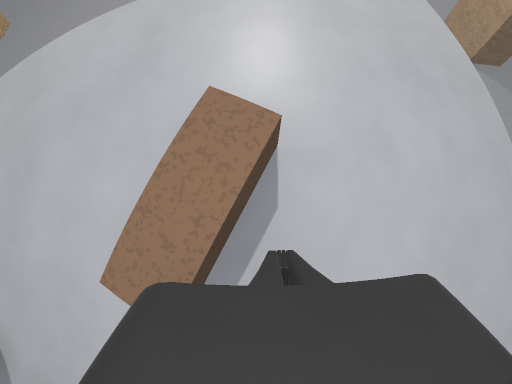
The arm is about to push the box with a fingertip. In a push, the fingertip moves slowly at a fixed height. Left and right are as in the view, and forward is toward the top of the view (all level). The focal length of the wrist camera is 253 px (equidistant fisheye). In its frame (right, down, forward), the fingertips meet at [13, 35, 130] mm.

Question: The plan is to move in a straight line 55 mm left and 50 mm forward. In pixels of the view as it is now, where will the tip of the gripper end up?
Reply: [184, 168]

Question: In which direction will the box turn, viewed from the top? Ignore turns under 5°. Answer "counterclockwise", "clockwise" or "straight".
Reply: counterclockwise
